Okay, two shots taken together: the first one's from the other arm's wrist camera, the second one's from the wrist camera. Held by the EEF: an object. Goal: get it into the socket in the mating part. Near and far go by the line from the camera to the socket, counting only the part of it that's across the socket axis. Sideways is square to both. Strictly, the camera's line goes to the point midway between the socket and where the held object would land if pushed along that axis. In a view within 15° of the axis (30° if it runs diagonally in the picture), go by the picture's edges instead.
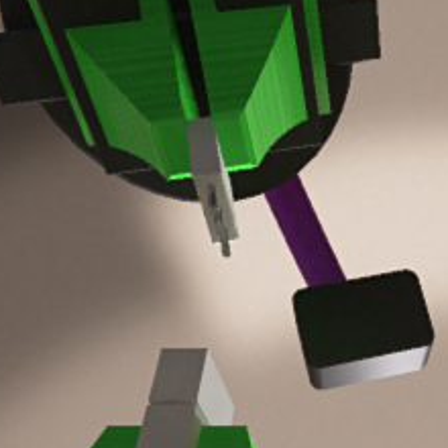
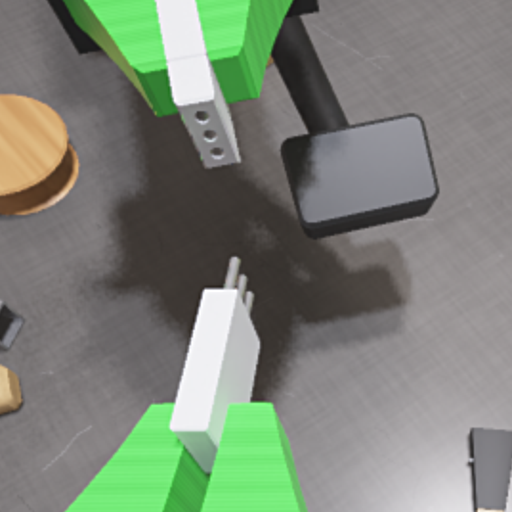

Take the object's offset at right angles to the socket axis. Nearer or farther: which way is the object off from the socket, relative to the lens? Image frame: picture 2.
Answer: Farther

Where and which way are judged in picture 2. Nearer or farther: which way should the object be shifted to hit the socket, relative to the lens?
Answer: Nearer

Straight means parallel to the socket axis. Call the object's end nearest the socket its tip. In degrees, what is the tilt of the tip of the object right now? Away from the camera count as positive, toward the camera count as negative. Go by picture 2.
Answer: +8.3°

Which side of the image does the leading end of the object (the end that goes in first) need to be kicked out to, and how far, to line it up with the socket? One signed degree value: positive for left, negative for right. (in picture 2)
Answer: 16.8°
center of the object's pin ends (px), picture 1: (220, 233)
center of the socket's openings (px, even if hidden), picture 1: (200, 377)
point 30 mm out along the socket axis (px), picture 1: (231, 229)
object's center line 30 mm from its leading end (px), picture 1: (209, 152)
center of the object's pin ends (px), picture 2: (242, 278)
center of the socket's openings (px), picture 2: (210, 135)
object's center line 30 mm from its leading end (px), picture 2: (205, 450)
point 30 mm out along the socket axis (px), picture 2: (241, 293)
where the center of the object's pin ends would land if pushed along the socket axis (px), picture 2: (217, 153)
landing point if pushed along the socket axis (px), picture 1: (192, 360)

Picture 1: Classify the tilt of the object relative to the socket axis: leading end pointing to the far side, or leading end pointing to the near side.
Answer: near side

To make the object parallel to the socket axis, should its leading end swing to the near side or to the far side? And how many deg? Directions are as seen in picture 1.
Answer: far side, 16.3°

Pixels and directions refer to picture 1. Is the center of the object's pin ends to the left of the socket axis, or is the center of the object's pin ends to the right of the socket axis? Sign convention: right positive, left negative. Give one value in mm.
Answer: -1.5
